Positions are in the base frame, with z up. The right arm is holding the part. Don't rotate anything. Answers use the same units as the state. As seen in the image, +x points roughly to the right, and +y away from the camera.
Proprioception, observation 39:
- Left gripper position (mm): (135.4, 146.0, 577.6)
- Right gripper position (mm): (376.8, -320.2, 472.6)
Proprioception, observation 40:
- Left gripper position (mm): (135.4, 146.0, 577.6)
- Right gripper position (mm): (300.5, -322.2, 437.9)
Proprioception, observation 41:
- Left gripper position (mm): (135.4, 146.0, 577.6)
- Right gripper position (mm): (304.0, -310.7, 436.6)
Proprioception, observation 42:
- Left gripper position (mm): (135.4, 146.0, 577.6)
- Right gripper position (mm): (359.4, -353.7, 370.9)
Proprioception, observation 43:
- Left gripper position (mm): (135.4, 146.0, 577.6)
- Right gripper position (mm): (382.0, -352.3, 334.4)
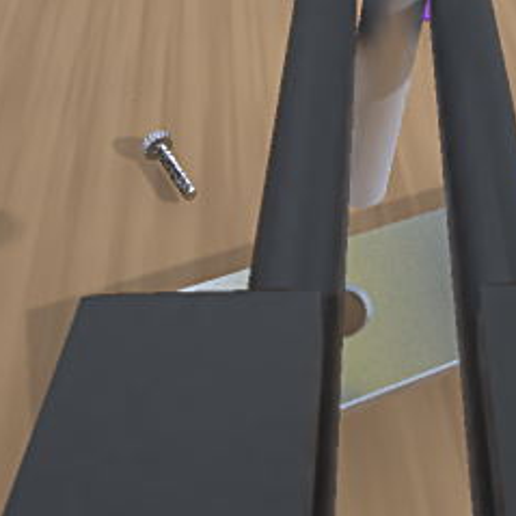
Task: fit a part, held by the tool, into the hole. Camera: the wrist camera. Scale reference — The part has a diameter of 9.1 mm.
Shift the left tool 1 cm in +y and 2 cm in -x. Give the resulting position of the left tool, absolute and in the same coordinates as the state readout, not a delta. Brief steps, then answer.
Now at (135.4, 146.0, 577.6)
Move by (-20.0, 10.0, 0.0)
x: 135.4 - 20.0 = 115.4
y: 146.0 + 10.0 = 156.0
z: 577.6 + 0.0 = 577.6
=> (115.4, 156.0, 577.6)

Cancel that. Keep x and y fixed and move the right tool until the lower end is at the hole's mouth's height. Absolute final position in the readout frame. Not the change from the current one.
(382.0, -352.3, 301.9)
